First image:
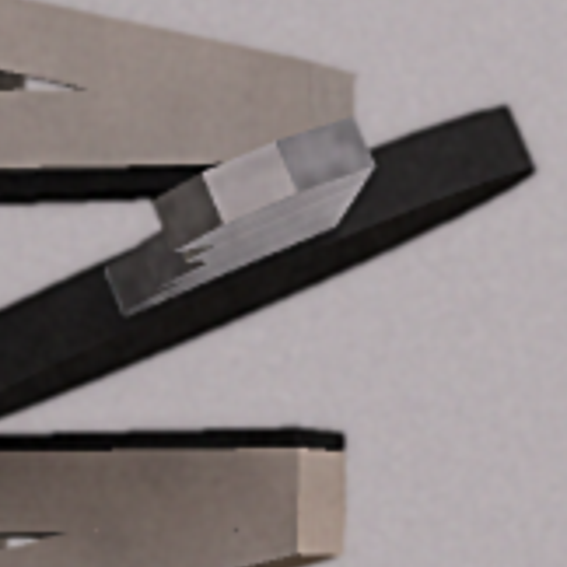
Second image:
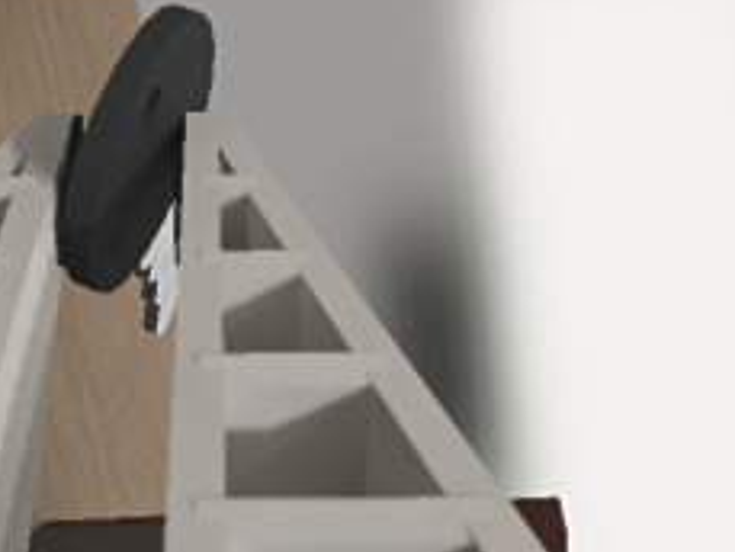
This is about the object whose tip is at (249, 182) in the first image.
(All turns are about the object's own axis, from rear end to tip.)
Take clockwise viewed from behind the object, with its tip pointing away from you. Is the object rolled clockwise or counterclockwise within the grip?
clockwise
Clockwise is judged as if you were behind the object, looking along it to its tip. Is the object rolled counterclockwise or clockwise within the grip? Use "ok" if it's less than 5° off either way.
clockwise
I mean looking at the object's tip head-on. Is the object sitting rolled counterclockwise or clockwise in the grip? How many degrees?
24° counterclockwise
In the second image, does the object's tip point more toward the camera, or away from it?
away
